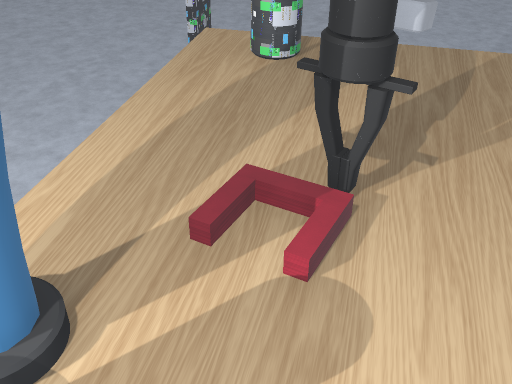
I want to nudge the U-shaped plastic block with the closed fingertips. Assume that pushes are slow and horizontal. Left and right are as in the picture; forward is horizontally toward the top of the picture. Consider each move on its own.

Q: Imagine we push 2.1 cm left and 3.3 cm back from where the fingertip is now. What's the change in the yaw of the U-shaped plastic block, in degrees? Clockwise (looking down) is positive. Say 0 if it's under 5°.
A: 15

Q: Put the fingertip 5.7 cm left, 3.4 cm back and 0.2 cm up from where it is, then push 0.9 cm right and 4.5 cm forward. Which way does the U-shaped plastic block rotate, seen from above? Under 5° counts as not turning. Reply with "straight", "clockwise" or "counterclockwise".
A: straight

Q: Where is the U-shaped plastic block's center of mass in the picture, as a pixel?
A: (278, 210)

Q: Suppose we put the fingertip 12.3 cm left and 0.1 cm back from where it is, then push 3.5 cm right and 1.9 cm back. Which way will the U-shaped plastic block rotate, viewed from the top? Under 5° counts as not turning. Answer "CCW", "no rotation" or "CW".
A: no rotation

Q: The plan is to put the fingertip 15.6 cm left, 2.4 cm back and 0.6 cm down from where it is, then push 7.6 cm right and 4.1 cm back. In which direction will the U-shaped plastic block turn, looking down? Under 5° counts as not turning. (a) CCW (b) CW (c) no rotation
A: a

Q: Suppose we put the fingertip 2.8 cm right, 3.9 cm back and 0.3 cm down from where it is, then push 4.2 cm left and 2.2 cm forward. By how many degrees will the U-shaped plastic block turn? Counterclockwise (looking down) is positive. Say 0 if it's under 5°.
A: 15

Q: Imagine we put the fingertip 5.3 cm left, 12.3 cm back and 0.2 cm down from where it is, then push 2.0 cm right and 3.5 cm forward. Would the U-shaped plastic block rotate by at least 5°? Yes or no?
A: Yes

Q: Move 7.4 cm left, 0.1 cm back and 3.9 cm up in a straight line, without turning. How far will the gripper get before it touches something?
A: All the way

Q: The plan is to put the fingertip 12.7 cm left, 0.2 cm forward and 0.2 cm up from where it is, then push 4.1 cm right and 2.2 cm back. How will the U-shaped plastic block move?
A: It slides along with almost no turn.

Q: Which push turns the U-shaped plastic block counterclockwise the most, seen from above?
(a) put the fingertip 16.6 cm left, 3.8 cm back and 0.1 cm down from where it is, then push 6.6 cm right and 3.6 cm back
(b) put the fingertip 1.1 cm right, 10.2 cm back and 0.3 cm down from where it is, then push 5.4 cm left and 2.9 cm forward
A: (a)
